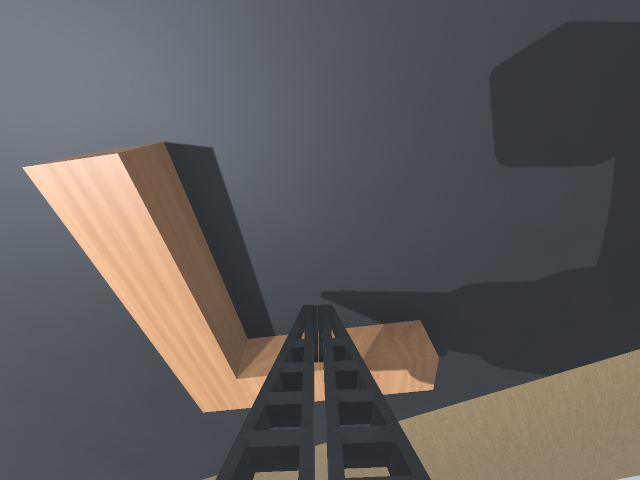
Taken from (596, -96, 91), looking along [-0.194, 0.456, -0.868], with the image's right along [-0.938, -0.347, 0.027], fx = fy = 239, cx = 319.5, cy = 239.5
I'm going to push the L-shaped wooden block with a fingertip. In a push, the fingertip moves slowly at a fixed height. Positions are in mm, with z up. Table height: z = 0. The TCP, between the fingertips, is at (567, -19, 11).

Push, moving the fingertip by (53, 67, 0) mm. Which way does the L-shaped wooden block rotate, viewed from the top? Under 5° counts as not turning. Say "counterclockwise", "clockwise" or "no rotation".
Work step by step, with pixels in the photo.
The push goes from (317, 307) to (184, 369).
In the photo, it goes mostly left.
The center of mass is at (258, 333).
The push's line passes through the center of mass.
Pushing left, through the center of mass, slides it with almost no turn.
Answer: no rotation

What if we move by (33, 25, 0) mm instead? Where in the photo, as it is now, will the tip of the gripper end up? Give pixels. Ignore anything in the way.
(235, 327)

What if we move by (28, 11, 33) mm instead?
(230, 381)

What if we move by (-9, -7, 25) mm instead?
(348, 351)

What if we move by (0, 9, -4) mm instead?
(311, 313)
